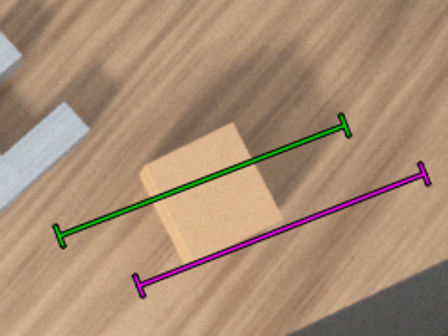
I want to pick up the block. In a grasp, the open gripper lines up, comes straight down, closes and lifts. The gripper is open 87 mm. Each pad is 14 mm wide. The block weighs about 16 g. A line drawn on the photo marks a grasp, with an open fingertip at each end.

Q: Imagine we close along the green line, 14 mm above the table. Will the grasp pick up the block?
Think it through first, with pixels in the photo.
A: Open fingertips: (59, 236) and (344, 125)
Way in: clear.
The fingers overlap it by 8 mm from their tips.
Width at the pads: 27 mm
Once gripped, the pads press on it about 5° from head-on.
Weight: about 16 g
Center of mass: (207, 196), 5 mm horizontally from the middle of where it's gripped
The pads can hold that.
Answer: Yes
